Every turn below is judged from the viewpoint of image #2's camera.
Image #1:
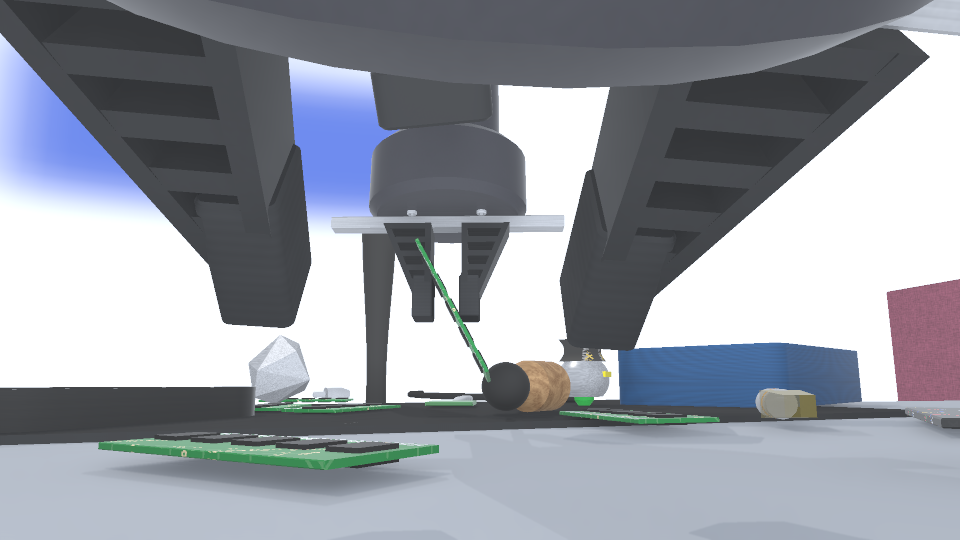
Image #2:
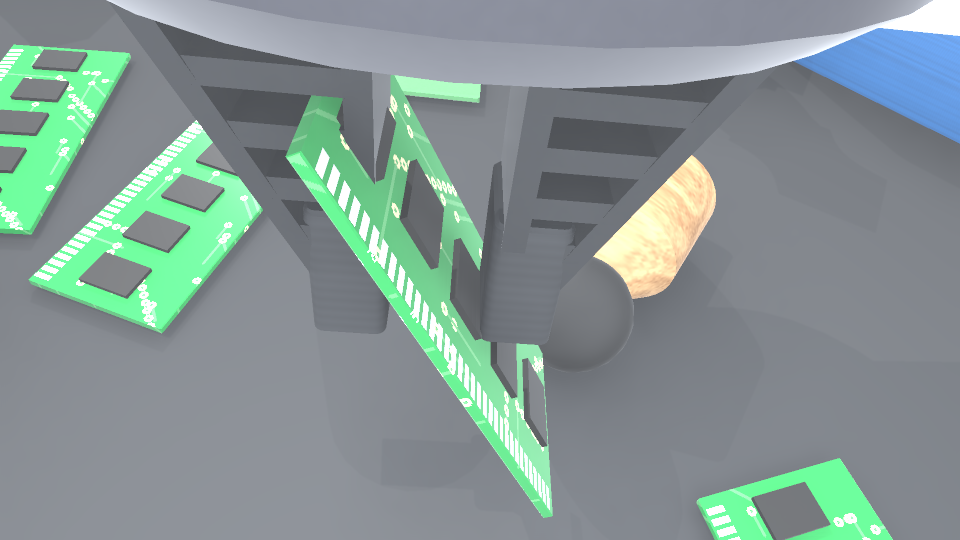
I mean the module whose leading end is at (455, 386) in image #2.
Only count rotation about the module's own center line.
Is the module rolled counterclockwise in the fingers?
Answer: Yes

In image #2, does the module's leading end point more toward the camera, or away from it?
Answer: Toward
